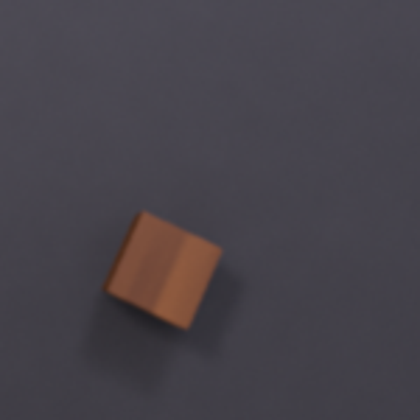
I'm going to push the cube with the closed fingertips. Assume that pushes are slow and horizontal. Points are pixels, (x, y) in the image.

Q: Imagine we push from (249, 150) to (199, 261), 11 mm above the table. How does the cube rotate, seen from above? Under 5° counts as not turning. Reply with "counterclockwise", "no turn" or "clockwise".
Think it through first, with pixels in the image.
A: In the image, it goes mostly down.
The center of mass is at (159, 269).
The push's line passes right of the center of mass.
Pushing down, right of the center of mass, turns it clockwise.
Answer: clockwise
